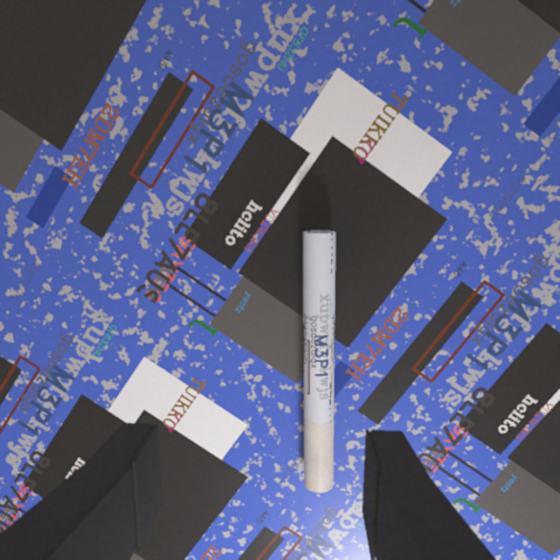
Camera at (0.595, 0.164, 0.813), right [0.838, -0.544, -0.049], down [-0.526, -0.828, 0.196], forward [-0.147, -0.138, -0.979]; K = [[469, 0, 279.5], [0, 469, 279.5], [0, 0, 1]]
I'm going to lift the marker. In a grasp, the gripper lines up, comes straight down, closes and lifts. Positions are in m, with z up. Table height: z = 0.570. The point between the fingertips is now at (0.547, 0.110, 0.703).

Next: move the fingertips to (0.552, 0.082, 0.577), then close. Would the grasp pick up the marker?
Yes.

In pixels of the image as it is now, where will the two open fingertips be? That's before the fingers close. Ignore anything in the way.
(268, 362) and (368, 364)

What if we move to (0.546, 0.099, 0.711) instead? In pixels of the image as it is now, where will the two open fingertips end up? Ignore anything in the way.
(172, 518) and (386, 526)

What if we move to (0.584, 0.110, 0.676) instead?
(282, 357) and (458, 361)
